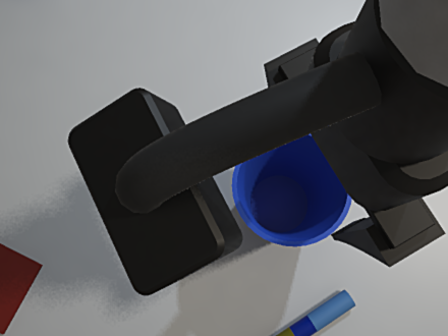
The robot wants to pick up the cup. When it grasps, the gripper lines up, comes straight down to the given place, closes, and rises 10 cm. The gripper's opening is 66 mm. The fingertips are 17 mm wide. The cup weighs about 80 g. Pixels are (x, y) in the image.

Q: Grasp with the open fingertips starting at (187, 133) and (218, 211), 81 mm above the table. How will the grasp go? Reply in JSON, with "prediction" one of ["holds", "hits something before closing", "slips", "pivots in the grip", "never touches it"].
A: {"prediction": "never touches it"}
